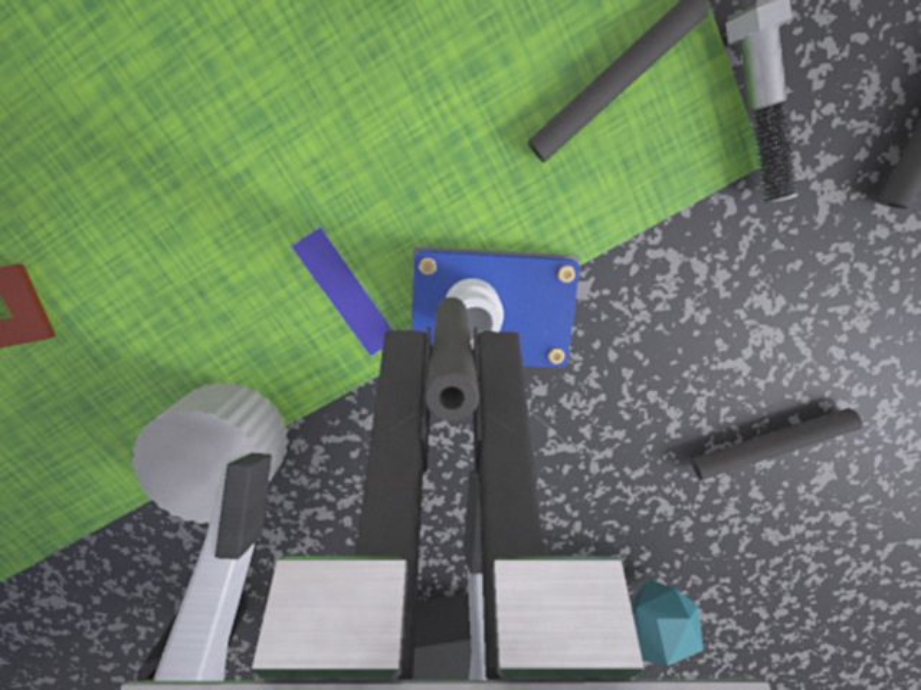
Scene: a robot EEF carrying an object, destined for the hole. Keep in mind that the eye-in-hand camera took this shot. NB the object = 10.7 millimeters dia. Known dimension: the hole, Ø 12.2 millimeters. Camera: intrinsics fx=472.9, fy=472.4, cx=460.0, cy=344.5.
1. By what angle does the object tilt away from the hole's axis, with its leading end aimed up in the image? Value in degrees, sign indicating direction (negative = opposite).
0

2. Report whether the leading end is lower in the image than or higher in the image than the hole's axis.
Higher

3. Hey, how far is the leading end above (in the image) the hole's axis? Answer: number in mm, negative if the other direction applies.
+4.7

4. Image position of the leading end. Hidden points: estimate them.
(452, 311)

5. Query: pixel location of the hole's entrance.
(474, 323)

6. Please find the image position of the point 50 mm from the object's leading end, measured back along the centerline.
(451, 357)

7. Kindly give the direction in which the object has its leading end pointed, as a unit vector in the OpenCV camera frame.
[-0.02, -0.30, 0.95]

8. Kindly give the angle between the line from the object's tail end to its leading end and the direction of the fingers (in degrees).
32°

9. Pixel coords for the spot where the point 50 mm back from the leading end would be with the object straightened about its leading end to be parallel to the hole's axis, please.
(451, 357)

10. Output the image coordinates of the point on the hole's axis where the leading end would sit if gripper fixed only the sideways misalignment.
(475, 324)

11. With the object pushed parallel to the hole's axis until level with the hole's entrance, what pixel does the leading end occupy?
(452, 310)
